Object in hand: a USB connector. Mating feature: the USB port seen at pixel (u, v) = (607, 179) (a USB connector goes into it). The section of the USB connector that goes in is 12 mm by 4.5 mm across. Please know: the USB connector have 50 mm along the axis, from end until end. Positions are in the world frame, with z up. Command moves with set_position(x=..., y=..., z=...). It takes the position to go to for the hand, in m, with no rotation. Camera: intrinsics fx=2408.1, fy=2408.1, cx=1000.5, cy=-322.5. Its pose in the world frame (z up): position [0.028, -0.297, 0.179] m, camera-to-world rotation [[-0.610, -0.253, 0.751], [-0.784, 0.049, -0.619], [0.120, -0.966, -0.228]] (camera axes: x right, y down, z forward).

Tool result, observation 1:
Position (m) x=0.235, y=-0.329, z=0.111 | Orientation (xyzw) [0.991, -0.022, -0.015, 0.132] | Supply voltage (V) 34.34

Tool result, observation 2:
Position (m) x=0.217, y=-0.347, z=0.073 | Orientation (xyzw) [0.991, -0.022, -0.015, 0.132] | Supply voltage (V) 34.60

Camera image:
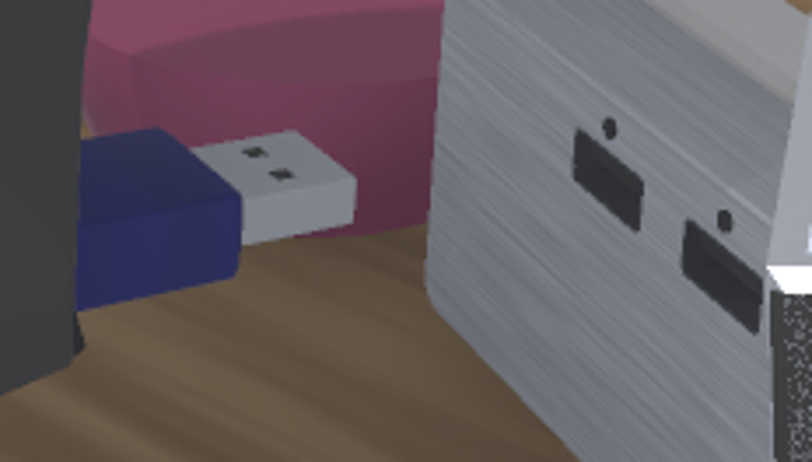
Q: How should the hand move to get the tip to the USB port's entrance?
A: set_position(x=0.205, y=-0.369, z=0.074)
